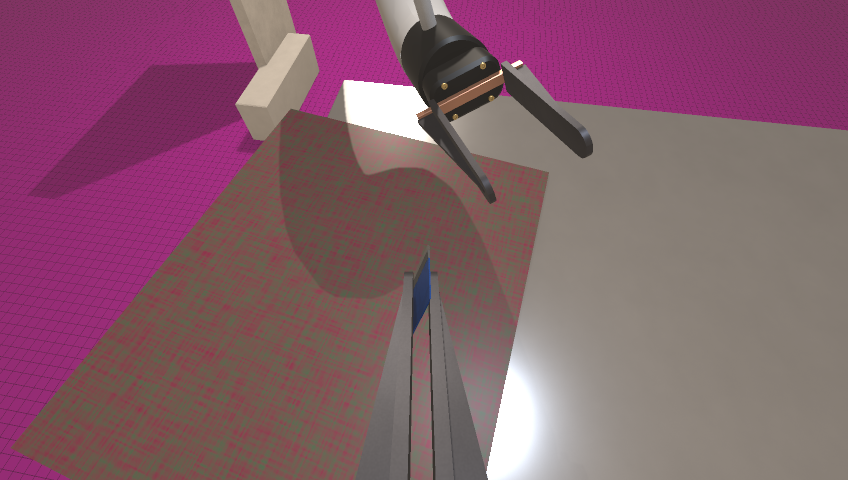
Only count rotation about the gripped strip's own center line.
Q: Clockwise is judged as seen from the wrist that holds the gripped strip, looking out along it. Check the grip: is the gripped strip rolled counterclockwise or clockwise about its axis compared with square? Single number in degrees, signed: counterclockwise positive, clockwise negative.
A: -20
